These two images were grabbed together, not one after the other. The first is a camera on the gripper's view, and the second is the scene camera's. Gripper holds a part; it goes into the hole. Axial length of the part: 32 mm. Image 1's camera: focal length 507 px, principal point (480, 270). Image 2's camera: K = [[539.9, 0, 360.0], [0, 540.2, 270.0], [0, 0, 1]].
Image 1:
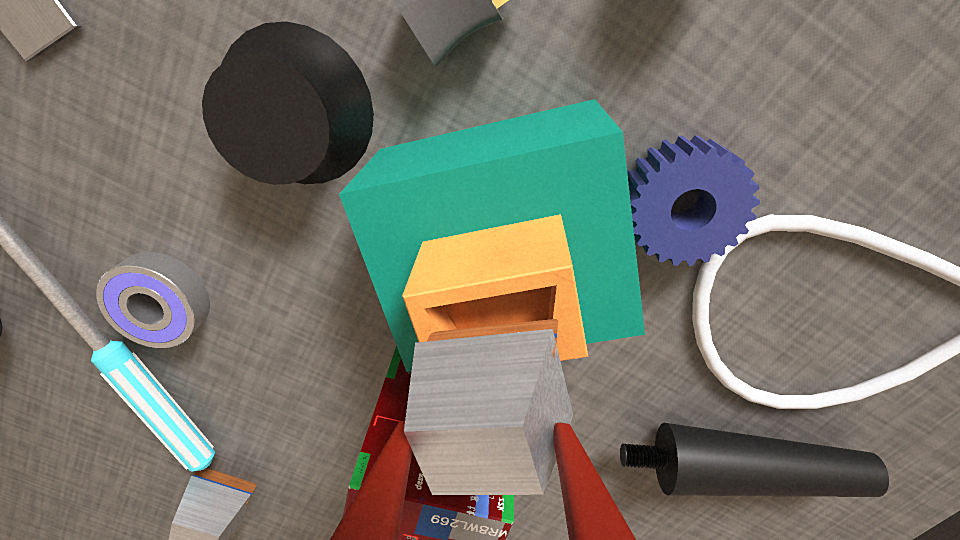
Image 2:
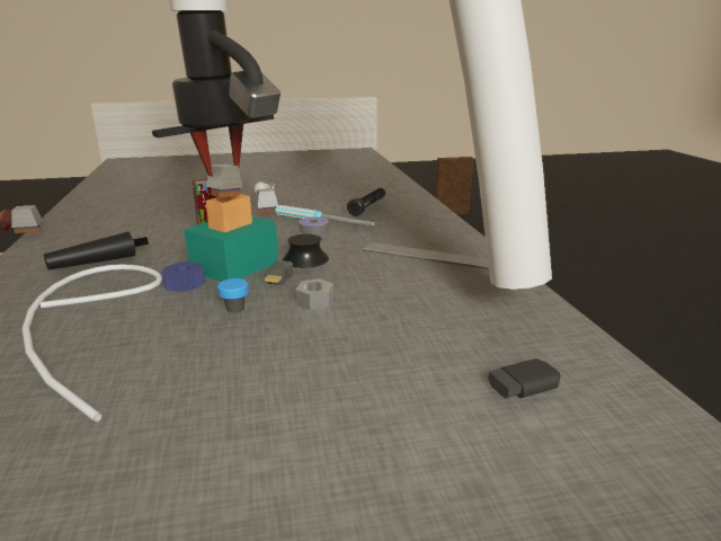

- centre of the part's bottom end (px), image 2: (224, 195)
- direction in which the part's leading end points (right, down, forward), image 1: [0.19, -0.49, 0.85]
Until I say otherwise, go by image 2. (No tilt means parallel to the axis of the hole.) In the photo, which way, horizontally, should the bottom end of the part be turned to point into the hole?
Right
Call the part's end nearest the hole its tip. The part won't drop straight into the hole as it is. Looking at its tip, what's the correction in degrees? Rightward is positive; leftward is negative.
+6°
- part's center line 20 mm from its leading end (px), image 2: (224, 176)
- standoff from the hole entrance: 2.2 mm
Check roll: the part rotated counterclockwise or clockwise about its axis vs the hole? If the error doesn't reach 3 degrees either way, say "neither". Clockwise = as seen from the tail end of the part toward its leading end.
neither
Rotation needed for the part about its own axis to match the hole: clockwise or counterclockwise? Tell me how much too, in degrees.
clockwise, 1 degree
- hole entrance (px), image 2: (228, 198)
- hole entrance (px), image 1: (497, 327)
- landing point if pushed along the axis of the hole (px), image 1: (501, 347)
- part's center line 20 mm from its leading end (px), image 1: (486, 414)
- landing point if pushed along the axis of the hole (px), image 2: (224, 197)
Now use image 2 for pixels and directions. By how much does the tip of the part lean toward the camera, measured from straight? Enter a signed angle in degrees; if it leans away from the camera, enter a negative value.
6°
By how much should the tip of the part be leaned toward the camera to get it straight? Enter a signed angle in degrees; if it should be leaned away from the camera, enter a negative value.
-6°
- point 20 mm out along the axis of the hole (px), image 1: (494, 384)
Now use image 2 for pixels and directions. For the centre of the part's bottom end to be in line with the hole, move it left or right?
right
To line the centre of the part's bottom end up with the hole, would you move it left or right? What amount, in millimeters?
right, 3.5 mm
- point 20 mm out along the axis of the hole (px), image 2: (226, 179)
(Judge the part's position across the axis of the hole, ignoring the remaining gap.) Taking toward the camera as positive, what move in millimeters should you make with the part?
4.4 mm
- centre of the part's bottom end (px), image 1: (501, 352)
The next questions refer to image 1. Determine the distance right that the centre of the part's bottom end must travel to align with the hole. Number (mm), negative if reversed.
-1.2
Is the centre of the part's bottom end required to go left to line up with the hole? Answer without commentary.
yes
